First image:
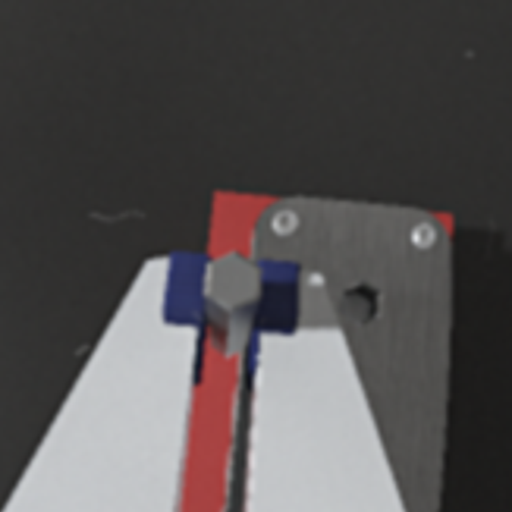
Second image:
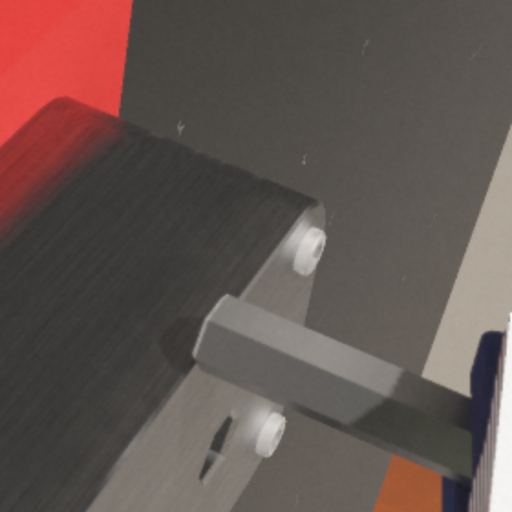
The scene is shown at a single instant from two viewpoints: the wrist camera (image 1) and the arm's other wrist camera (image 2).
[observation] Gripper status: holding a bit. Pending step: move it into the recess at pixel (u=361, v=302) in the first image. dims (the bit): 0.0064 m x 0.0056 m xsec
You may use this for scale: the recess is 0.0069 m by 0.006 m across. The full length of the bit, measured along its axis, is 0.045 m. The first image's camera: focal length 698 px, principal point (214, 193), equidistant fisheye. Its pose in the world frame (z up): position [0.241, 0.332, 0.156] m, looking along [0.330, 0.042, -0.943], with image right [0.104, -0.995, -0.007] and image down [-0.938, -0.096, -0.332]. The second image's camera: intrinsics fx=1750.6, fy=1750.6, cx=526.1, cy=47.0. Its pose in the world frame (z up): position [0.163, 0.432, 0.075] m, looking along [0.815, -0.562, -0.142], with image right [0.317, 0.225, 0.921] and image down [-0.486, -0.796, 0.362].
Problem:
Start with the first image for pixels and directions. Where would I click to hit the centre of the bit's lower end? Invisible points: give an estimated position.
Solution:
(228, 338)
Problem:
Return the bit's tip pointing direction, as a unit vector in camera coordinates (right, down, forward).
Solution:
[0.01, 0.33, 0.94]
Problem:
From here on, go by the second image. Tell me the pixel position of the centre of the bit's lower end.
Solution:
(209, 330)
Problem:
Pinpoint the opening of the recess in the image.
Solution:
(219, 446)
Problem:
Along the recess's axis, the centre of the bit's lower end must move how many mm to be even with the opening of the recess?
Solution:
0.1 mm
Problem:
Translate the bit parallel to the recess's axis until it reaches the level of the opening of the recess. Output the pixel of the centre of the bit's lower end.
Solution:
(207, 329)
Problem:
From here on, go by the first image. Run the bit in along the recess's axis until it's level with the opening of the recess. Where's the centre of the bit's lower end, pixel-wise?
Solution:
(228, 338)
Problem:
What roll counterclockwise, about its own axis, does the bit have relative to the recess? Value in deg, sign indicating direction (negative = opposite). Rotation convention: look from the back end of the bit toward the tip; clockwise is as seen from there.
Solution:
1
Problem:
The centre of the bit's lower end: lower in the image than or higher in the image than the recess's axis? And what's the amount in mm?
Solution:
Lower, 5.8 mm
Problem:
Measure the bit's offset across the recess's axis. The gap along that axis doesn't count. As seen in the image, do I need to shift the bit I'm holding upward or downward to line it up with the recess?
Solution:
upward
